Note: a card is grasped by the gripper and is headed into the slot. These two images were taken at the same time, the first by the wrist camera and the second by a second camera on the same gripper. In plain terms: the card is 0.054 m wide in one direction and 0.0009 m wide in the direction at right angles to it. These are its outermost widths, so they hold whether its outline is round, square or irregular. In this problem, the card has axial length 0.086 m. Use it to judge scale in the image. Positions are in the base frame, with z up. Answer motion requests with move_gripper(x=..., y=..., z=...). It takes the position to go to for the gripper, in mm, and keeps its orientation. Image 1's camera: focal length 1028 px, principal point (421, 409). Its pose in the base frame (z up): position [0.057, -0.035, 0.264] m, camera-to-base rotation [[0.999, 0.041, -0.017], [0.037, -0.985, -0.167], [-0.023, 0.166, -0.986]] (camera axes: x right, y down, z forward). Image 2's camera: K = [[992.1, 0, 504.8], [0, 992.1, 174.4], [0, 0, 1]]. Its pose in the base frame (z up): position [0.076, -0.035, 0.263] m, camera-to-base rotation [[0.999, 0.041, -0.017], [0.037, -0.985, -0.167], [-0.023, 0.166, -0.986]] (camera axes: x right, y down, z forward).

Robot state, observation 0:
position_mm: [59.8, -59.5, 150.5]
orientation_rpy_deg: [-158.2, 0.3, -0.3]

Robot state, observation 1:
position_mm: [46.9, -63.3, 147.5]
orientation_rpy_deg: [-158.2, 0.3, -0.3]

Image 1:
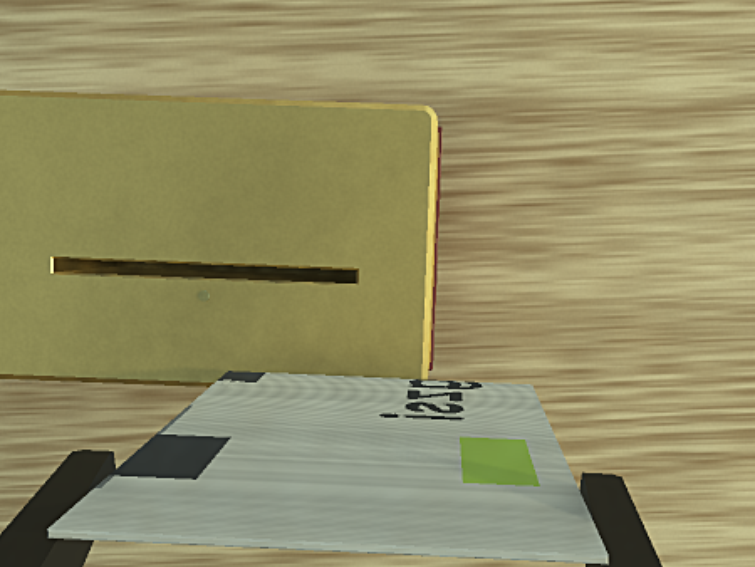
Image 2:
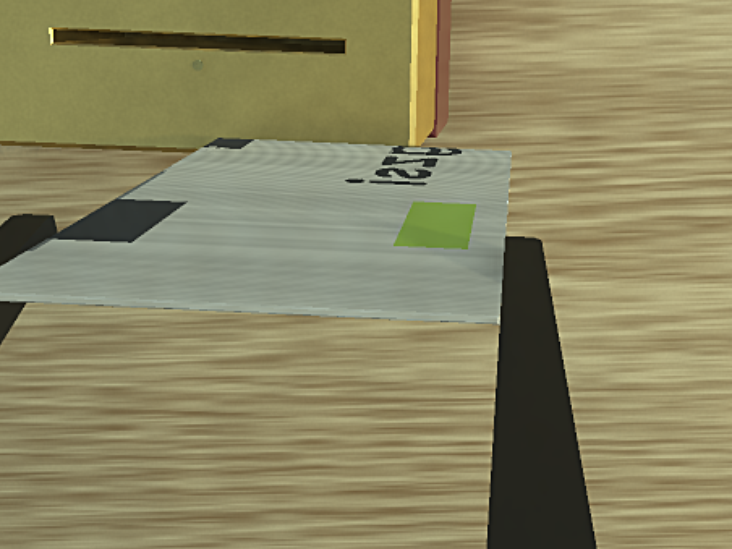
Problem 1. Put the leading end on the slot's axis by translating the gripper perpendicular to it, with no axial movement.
move_gripper(x=13.9, y=-45.6, z=147.5)
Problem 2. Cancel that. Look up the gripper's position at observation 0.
[59.8, -59.5, 150.5]
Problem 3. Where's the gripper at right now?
[46.9, -63.3, 147.5]
